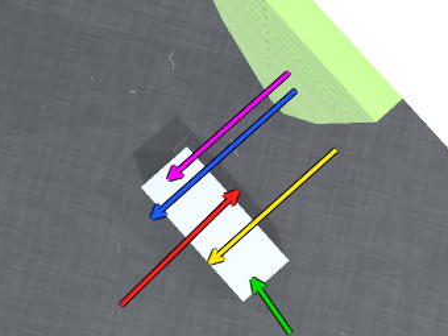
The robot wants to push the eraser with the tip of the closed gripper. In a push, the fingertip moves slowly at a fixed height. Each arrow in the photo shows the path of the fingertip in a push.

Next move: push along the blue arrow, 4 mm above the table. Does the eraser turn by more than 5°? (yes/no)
yes
